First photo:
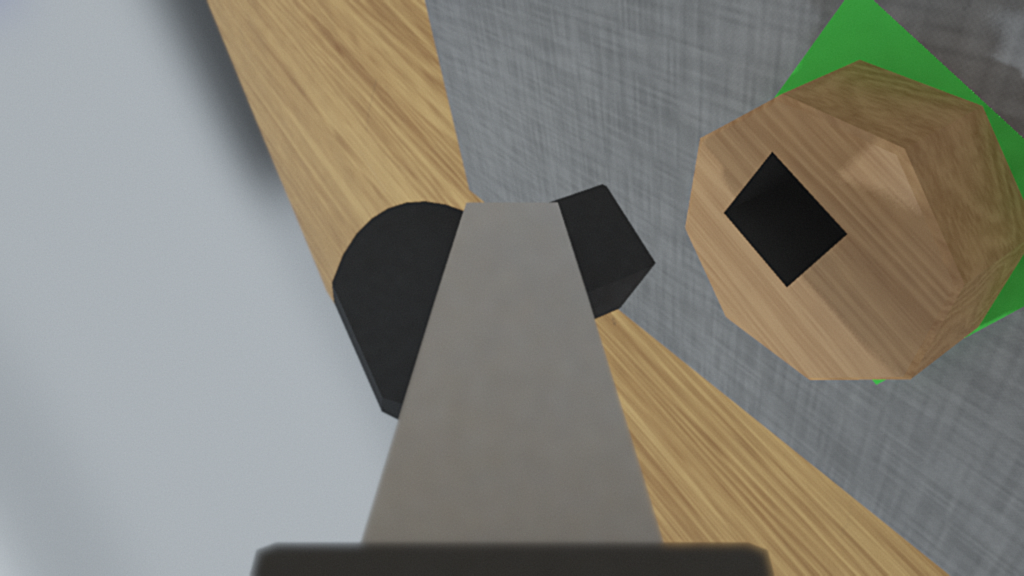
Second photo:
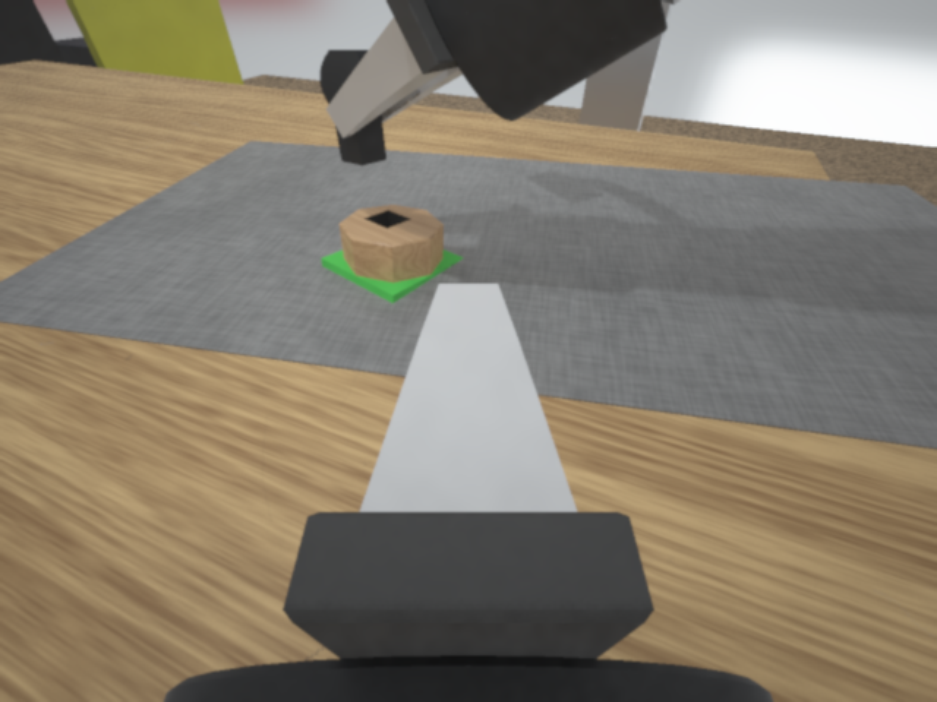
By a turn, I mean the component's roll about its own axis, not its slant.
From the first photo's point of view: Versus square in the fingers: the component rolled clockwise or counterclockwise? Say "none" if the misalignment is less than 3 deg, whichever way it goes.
clockwise
